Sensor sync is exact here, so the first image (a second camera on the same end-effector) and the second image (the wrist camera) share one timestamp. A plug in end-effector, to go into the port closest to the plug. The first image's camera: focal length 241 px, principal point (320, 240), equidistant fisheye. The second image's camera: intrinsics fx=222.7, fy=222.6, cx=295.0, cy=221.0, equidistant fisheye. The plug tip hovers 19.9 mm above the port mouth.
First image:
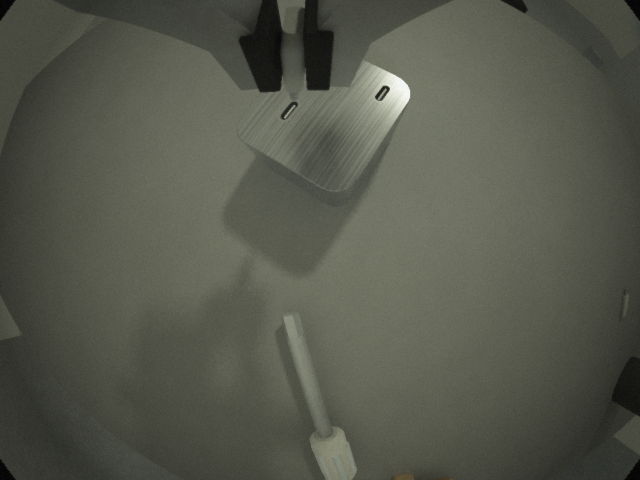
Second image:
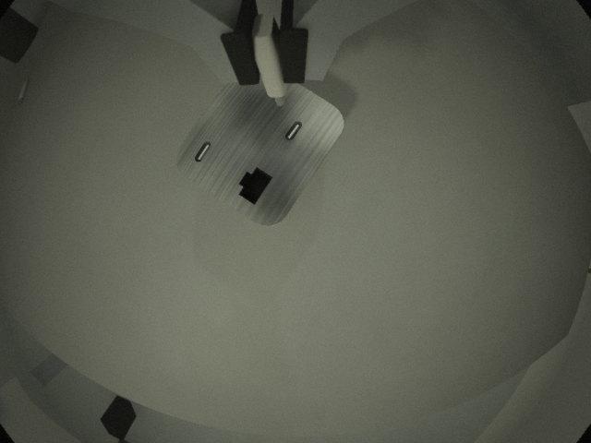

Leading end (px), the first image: (294, 88)
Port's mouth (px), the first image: (289, 110)
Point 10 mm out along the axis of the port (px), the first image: (283, 95)
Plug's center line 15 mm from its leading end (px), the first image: (294, 58)
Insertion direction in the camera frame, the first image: [0.07, 0.02, 1.00]
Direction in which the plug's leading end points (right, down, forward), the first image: [-0.09, -0.08, 0.99]
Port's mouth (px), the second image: (293, 130)
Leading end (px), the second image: (280, 95)
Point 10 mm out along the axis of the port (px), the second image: (296, 121)
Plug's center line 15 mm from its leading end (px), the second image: (273, 64)
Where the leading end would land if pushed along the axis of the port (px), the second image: (279, 118)
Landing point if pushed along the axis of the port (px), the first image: (303, 120)

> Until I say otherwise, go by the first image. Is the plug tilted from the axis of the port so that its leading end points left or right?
Left

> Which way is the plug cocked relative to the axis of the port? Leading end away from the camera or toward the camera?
Away

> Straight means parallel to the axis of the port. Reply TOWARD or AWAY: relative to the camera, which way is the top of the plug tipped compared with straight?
TOWARD

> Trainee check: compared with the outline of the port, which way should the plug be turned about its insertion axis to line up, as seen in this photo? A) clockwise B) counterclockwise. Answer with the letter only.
A

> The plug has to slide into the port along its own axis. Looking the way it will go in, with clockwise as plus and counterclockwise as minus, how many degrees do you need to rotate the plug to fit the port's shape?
+33°

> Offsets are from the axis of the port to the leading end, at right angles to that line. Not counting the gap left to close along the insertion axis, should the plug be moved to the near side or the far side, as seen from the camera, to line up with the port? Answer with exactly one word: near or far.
far

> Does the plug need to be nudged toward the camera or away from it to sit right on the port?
Away from it
